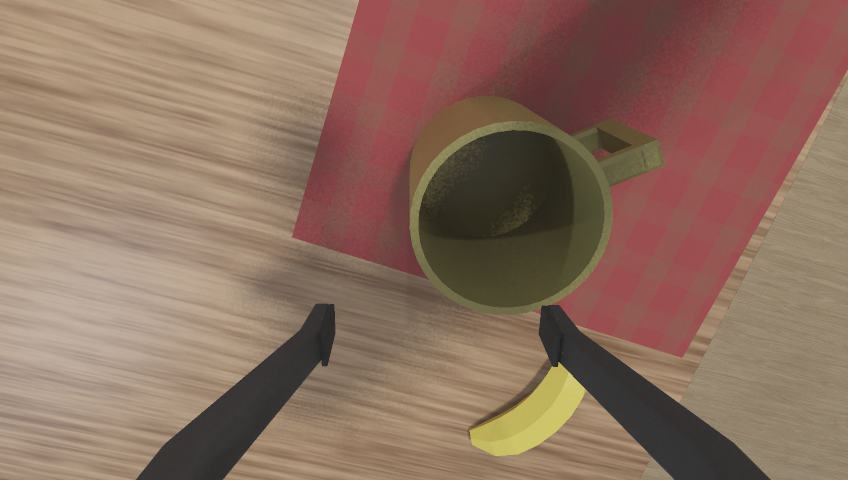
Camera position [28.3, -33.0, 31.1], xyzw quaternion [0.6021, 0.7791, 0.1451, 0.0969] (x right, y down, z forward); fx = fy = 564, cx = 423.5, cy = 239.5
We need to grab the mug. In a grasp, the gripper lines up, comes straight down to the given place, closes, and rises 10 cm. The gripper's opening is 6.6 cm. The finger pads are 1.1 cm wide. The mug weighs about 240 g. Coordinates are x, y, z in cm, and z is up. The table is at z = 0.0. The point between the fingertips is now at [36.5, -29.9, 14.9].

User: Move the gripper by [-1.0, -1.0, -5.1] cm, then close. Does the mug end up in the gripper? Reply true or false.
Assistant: false
